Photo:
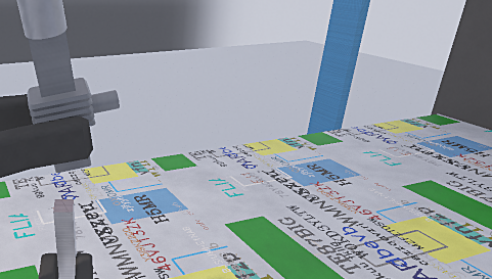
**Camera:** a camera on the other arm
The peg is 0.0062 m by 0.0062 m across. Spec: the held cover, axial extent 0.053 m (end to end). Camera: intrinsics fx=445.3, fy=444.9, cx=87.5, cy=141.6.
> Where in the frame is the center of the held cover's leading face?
[71, 159]
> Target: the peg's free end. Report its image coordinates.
[63, 205]
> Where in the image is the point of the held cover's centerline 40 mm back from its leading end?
[47, 37]
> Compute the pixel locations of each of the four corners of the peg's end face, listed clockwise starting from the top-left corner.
[54, 199], [73, 199], [72, 211], [53, 211]
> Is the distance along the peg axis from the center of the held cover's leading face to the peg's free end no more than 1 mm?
no
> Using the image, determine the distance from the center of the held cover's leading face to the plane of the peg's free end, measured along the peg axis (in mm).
16.1 mm
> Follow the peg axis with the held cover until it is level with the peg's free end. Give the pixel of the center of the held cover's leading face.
[73, 199]
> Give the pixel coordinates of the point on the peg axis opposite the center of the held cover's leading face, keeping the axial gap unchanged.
[60, 164]
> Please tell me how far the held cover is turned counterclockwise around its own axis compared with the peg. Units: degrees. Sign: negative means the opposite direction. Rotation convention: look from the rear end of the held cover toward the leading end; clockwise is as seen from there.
10.2
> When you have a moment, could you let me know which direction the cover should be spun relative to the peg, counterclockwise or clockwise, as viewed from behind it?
Clockwise
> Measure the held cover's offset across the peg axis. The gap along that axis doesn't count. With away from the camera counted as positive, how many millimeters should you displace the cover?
-2.4 mm
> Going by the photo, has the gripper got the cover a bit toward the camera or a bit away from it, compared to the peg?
A bit away from the camera, 2.4 mm.
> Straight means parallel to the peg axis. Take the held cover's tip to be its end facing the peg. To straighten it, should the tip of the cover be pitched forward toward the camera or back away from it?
The tip should be pitched forward toward the camera.
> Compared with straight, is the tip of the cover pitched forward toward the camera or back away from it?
The tip is pitched back away from the camera.
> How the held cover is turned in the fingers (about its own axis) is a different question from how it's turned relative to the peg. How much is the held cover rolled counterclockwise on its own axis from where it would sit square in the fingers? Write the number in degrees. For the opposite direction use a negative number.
2.8
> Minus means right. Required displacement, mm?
3.3 mm
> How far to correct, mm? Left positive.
3.3 mm
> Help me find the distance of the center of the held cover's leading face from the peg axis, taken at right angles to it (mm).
4.1 mm
